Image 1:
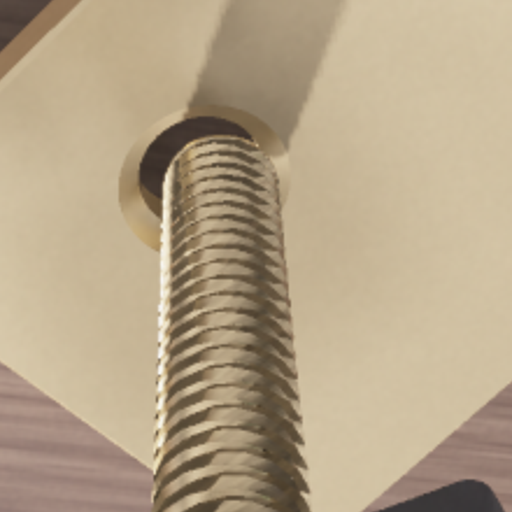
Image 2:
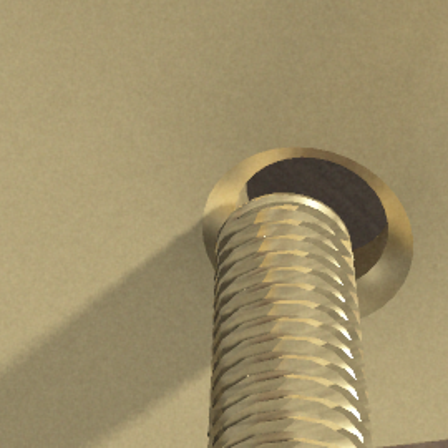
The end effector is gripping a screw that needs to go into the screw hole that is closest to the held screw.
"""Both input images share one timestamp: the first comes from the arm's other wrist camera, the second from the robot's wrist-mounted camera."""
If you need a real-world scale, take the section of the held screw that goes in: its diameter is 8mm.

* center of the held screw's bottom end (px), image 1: (221, 180)
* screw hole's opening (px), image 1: (205, 184)
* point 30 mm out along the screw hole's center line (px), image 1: (310, 483)
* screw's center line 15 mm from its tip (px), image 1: (225, 323)
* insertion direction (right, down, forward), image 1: [-0.15, -0.36, 0.92]
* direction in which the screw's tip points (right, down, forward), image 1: [0.01, -0.45, 0.89]
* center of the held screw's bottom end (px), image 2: (283, 247)
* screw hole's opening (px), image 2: (306, 239)
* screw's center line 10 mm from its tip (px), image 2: (287, 357)
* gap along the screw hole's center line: 0.8 mm
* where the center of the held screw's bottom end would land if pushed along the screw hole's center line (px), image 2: (286, 240)
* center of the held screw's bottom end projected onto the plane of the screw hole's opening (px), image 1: (219, 174)
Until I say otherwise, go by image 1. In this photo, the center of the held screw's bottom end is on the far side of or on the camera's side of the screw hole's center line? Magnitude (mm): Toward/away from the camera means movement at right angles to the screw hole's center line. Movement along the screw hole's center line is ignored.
0.4 mm to the camera's side
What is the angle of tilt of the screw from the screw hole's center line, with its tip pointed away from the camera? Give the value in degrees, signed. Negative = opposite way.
-2
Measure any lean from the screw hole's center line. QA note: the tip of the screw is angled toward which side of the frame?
Right
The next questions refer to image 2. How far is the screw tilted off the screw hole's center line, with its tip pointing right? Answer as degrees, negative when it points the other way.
-10
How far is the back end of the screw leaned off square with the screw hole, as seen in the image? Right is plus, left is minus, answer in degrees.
10°
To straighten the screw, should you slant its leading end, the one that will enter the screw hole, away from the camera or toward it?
toward
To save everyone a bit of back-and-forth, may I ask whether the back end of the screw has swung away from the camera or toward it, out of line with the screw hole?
Toward
